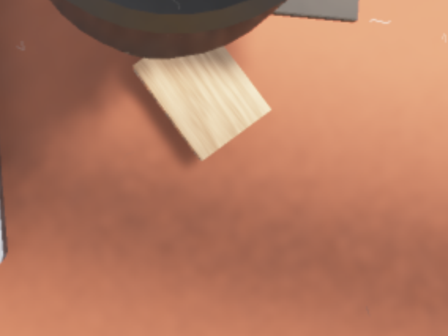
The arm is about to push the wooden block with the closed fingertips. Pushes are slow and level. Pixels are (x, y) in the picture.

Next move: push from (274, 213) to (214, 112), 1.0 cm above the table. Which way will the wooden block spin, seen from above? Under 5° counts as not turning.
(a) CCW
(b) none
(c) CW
b

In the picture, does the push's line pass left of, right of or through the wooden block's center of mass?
Through it

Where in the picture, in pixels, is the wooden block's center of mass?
(200, 88)
